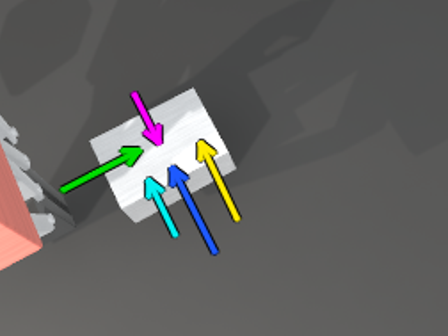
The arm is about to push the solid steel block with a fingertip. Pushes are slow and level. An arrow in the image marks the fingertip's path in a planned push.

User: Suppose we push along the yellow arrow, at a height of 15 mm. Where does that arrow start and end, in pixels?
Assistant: From (237, 218) to (200, 143)

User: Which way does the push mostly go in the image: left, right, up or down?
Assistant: up

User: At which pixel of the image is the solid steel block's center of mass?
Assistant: (164, 155)

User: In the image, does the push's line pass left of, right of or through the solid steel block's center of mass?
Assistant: Right of it

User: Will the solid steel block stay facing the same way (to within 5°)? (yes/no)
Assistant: no
